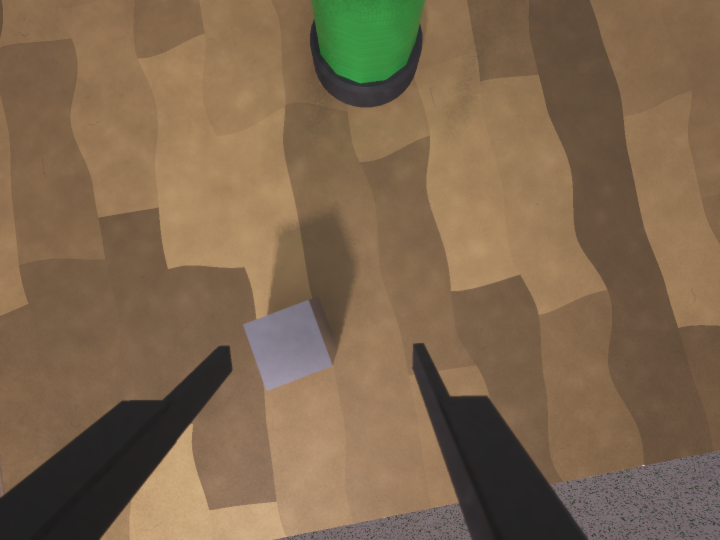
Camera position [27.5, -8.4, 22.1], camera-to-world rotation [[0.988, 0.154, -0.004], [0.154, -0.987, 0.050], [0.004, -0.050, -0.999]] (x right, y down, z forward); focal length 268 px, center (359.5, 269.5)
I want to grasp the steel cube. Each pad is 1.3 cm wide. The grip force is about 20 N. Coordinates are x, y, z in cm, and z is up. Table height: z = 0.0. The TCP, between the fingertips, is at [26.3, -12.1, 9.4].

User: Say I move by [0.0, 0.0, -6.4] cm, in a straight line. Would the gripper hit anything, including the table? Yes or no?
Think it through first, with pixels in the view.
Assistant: Path of the gripper's tip: [322, 356] to [334, 331]
Height above the table: 9.4 cm to 3.1 cm
After 4.9 cm, a finger hits the steel cube at [267, 345].
Answer: Yes

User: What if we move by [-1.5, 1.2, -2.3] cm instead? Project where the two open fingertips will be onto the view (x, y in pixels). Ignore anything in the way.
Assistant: [228, 319] and [380, 317]

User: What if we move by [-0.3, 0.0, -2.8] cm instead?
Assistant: [249, 343] and [396, 341]
